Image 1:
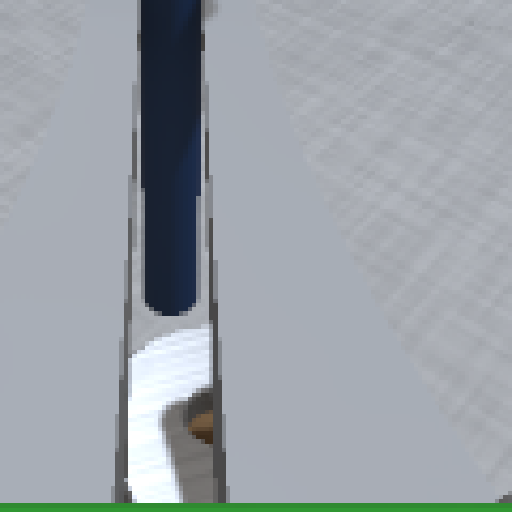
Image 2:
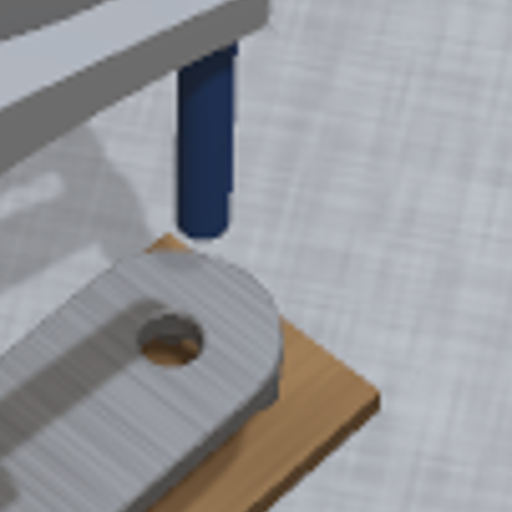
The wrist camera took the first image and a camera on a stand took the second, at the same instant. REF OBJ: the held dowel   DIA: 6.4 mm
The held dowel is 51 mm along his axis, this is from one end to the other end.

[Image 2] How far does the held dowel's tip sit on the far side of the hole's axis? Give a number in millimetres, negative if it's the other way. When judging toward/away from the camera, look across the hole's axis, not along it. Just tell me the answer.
+8
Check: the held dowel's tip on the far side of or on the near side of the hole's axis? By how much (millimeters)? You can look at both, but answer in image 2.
8 mm to the far side
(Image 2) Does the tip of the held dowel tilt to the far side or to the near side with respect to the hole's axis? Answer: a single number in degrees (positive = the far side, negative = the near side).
0.0
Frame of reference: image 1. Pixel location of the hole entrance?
(217, 414)
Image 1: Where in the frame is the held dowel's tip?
(170, 295)
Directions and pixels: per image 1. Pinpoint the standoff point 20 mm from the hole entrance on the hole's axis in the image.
(220, 286)
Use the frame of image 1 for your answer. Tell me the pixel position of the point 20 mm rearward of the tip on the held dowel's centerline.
(170, 160)
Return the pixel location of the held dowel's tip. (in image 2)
(202, 219)
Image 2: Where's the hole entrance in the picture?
(170, 338)
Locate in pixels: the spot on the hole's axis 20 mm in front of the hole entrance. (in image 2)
(171, 225)
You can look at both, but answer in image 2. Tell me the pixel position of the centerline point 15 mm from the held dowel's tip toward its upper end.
(205, 129)
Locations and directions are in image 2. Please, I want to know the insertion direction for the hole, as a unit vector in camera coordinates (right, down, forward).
[0.00, 0.45, 0.90]
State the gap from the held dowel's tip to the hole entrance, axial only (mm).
11
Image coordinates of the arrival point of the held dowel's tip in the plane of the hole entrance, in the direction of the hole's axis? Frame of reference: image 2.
(201, 282)
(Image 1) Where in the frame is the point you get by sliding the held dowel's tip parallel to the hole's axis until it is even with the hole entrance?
(170, 364)
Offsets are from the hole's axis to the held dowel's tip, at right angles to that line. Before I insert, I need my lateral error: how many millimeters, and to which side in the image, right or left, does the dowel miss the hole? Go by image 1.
6 mm, left
